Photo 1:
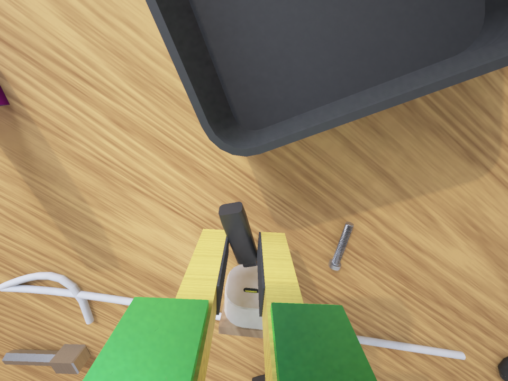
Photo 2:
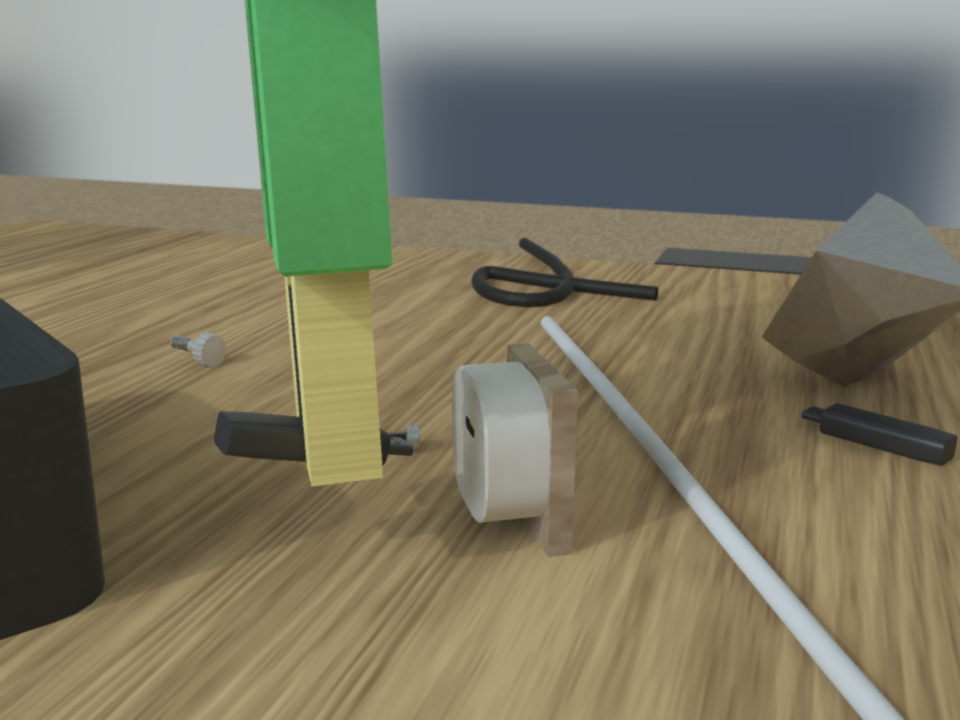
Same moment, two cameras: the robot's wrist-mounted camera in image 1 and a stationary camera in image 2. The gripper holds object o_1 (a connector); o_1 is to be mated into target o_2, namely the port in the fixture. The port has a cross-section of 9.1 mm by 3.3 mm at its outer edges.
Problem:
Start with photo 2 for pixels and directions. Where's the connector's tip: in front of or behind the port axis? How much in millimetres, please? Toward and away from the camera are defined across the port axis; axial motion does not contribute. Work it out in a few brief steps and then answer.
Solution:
Photo 2: tip at (406, 447), port at (469, 426)
Photo 1: tip at (250, 265), port at (251, 290)
Let g be the gap along the axis, d the offset away from photo 2's camera, and s the offset downward in photo 2
s ≈ 3.4 mm
In photo 2 it looks 15.0 mm out along the axis: 0.98 g + 0.22 d = 15.0
In photo 1 it looks -1.5 mm across the axis (right is positive): 0.93 d - 0.37 s = -1.5
Solving: g = 15.4 mm, d = -0.3 mm
=> In front, 0.3 mm
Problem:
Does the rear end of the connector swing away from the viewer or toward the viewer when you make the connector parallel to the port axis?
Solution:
Away
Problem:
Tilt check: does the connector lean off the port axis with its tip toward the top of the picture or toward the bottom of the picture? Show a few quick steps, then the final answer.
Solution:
Tip at (406, 447)
30 mm back along its center line: (282, 437)
If it were straight, that would be at (273, 458)
The difference has a component of 20.3 px toward the top of the picture
At about 4.57 px/mm, that's 20.3 / 4.57 = 4.4 mm
Its rear end leans asin(4.4 / 30) = 8° that way, so its tip points toward the bottom of the picture
=> Down
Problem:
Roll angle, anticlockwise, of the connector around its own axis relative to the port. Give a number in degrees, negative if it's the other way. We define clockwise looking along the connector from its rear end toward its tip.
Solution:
4
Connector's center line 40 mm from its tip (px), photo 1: (232, 213)
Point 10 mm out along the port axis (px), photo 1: (252, 277)
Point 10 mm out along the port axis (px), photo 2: (428, 430)
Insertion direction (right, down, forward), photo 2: [0.97, -0.07, 0.23]
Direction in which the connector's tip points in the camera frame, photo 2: [0.85, 0.12, 0.51]
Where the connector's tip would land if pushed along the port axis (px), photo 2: (471, 441)
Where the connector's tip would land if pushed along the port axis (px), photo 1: (248, 285)
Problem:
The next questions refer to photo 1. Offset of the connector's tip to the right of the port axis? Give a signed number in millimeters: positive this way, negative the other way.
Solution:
-1.5
